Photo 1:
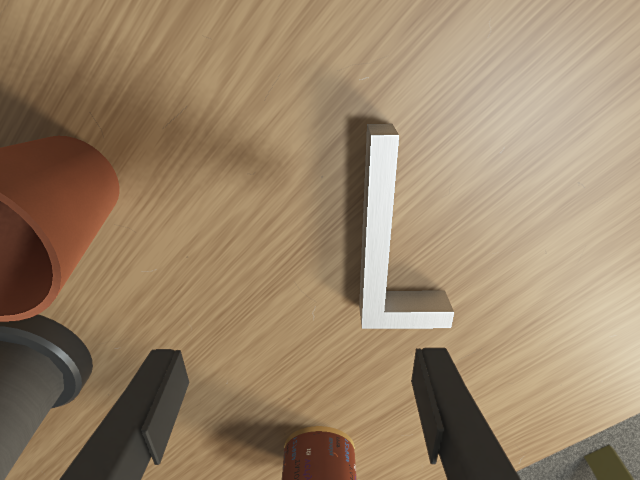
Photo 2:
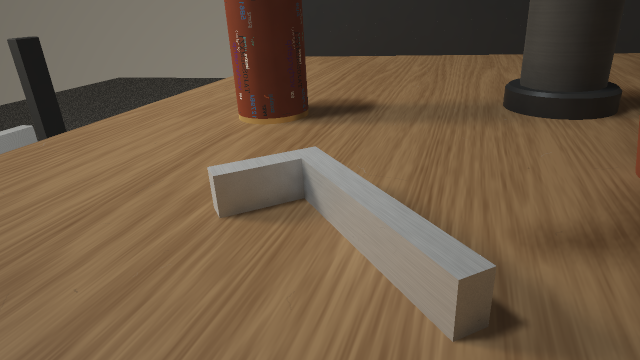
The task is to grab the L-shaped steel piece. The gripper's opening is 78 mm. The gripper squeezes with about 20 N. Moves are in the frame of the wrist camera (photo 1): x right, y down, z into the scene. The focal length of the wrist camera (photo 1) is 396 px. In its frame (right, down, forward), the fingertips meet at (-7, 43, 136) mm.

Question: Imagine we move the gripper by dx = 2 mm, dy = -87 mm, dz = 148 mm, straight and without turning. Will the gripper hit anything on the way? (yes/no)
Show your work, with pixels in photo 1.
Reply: Path of the gripper's tip: (298, 365) to (312, 178)
Height above the table: 129 mm to -43 mm
After 106 mm, a finger hits the L-shaped steel piece at (377, 232).
Answer: yes
